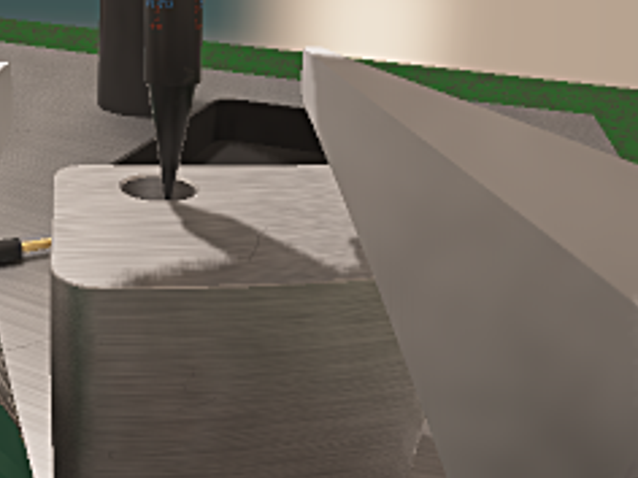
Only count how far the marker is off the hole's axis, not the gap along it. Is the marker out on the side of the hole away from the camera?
No
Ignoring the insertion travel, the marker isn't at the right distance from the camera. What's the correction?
Move it farther from the camera.
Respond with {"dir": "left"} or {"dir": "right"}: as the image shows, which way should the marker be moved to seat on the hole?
{"dir": "left"}
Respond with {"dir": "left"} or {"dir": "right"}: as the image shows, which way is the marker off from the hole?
{"dir": "right"}
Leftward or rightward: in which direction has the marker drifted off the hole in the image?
Rightward
